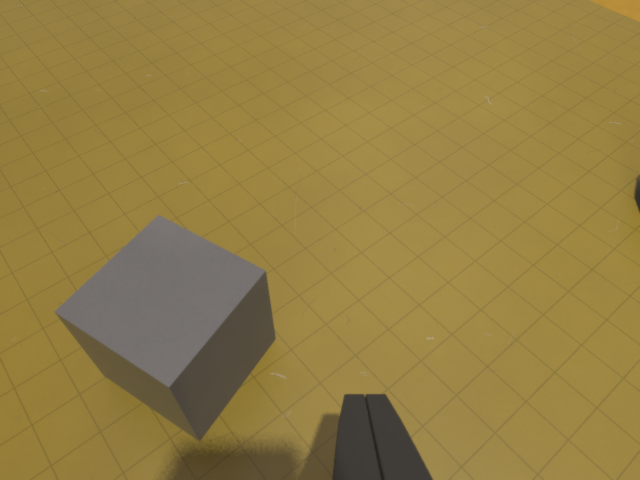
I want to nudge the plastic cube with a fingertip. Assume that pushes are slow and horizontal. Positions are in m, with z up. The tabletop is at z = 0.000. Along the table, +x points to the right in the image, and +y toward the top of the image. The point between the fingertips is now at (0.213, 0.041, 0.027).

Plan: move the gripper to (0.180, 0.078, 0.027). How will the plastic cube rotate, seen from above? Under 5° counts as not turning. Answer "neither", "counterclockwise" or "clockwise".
counterclockwise
